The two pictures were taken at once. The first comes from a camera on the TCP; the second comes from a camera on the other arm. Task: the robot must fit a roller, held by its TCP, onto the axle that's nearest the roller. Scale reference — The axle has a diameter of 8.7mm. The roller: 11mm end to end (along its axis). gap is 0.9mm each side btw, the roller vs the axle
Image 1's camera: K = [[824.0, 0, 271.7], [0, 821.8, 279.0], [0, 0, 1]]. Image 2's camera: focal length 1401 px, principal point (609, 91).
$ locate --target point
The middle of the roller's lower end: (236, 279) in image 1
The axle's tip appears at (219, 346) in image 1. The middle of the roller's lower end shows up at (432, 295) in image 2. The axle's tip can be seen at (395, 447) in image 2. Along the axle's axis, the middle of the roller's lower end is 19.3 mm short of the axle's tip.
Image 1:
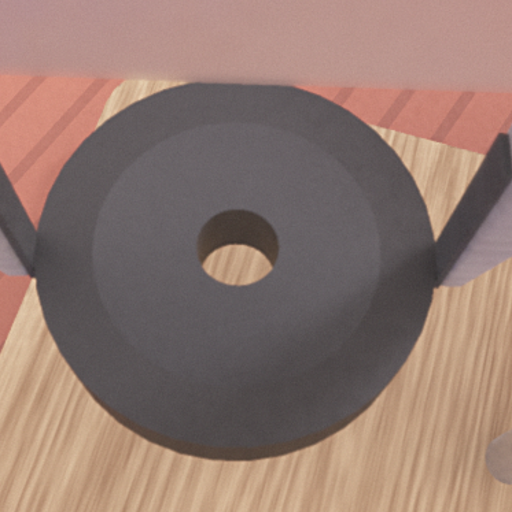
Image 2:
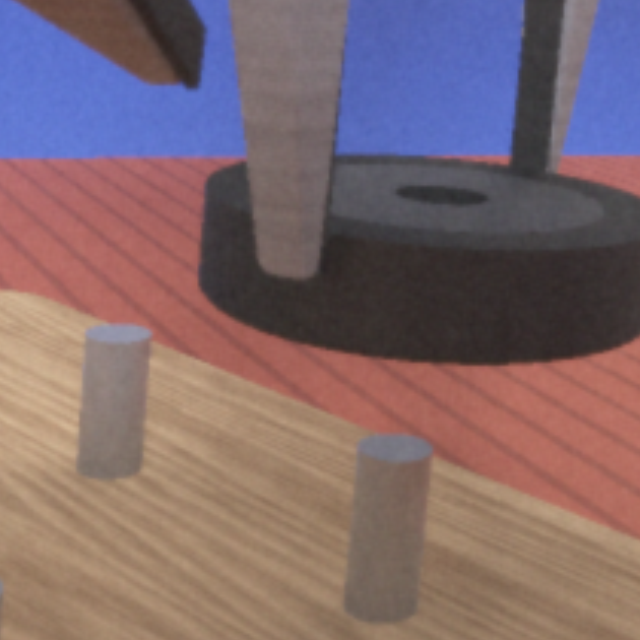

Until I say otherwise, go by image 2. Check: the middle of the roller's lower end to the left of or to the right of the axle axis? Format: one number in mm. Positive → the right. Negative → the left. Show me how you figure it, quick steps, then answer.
Bottom at (432, 295), axle at (395, 447)
Gap along the axis ≈ 19.3 mm
Pushed straight on, it lands at (416, 462)
Its miss has a component of 22.7 px to the right
Scale that way ≈ 8.83 px/mm
Offset = 22.7 / 8.83 = 2.6 mm
Answer: 2.6
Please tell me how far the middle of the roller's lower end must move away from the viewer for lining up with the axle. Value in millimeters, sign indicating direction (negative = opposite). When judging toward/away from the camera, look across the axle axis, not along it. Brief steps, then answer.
Image 2: bottom at (432, 295), axle at (395, 447)
Image 1: bottom at (236, 279), axle at (219, 346)
Let g be the gap along the axis, d the offset away from image 2's camera, and s the offset to the right in image 2
s ≈ 2.6 mm
In image 2 it looks 16.5 mm out along the axis: 0.93 g + 0.36 d = 16.5
In image 1 it looks 2.7 mm across the axis (right is positive): -0.92 d - 0.4 s = 2.7
Solving: g = 19.3 mm, d = -4.1 mm
Answer: 4.1
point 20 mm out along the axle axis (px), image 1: (218, 305)
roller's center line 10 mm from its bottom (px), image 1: (237, 250)
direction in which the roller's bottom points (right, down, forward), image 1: [-0.05, 0.36, 0.93]
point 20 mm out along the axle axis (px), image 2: (410, 278)
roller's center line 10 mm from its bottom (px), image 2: (440, 207)
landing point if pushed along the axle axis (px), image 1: (235, 322)
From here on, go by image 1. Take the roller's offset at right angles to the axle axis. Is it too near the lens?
No
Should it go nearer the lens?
Yes
